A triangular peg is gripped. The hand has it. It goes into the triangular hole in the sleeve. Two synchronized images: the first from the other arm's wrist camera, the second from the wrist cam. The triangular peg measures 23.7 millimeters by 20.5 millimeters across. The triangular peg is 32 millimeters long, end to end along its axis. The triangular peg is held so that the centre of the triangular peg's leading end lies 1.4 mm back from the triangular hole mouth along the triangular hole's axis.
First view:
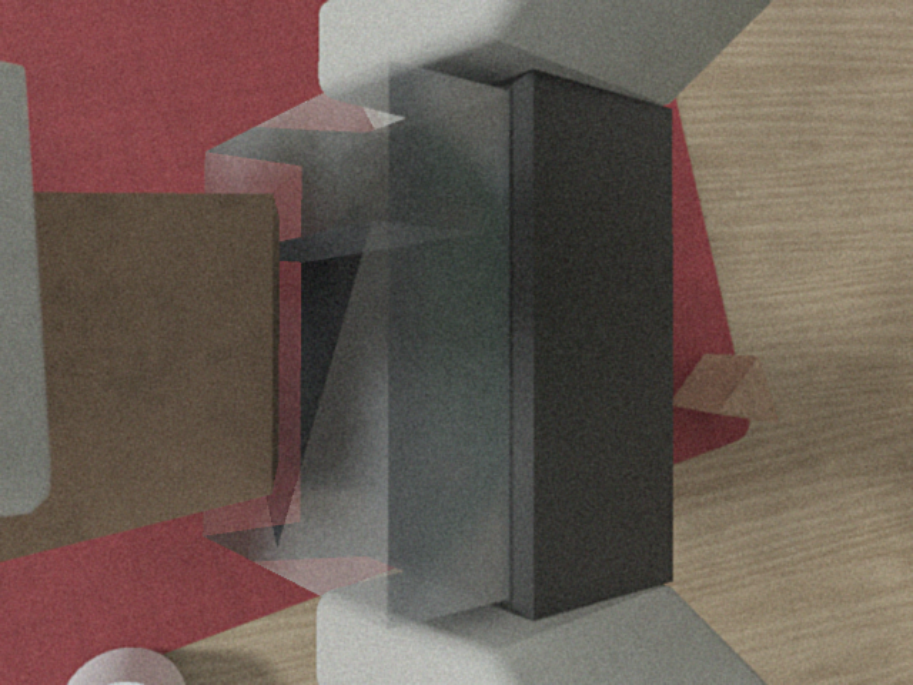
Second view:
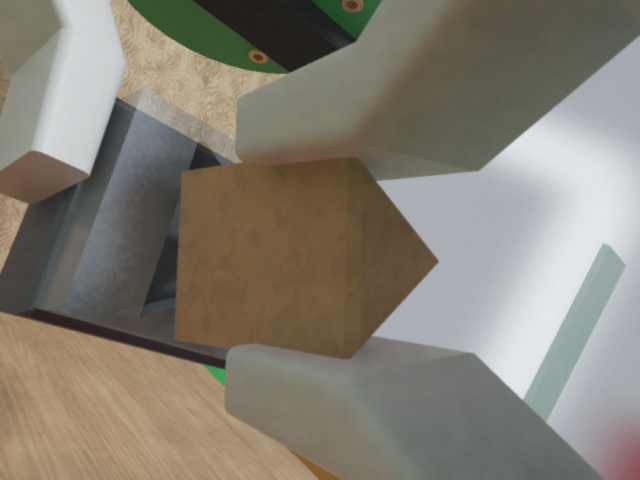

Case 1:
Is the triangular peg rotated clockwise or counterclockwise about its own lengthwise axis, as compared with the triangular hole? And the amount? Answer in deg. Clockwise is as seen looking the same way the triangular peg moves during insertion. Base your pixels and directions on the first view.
Counterclockwise, 17°
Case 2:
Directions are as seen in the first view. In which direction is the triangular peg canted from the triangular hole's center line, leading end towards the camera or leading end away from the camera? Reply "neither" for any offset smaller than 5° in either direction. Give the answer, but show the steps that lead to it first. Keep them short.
If it were straight, the triangular peg would be seen about 67° from end-on
It's seen about 65° from end-on
Its tail end leans 67 - 65 = 2° towards the camera, so its leading end points away from the camera
Final answer: neither
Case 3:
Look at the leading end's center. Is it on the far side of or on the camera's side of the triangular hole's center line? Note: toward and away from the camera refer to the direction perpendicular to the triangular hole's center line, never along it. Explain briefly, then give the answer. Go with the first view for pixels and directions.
The first view: leading end at (247, 330), triangular hole at (278, 343)
The second view: leading end at (211, 256), triangular hole at (217, 241)
Let g be the gap along the axis, d the offset away from the first view's camera, and s the offset downward in the first view
s ≈ -1.1 mm
In the first view it looks 2.5 mm out along the axis: 0.9 g + 0.43 d = 2.5
In the second view it looks 2.2 mm across the axis (down is positive): 0.91 d + 0.4 s = 2.2
Solving: g = 1.4 mm, d = 2.9 mm
Final answer: Far side
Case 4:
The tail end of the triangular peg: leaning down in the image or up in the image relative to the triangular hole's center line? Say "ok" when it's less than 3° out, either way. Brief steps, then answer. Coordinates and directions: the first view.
Leading end at (247, 330)
10 mm back along its center line: (123, 343)
If it were straight, that would be at (121, 328)
The difference has a component of 14.9 px down in the image
At about 13.2 px/mm, that's 14.9 / 13.2 = 1.1 mm
Its tail end leans asin(1.1 / 10) = 6° that way, so its leading end points up in the image
Final answer: Down
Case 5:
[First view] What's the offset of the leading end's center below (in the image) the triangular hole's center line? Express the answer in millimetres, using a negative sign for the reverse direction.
-1.1
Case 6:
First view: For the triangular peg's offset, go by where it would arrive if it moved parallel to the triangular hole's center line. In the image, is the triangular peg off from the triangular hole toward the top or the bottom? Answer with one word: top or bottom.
top
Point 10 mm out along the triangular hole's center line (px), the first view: (153, 343)
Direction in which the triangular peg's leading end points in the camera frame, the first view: [0.76, -0.10, 0.64]
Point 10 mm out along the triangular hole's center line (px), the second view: (256, 239)
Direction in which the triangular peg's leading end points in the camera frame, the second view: [-0.77, 0.02, 0.64]
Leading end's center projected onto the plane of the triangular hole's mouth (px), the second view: (206, 256)
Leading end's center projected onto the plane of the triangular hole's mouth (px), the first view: (263, 330)
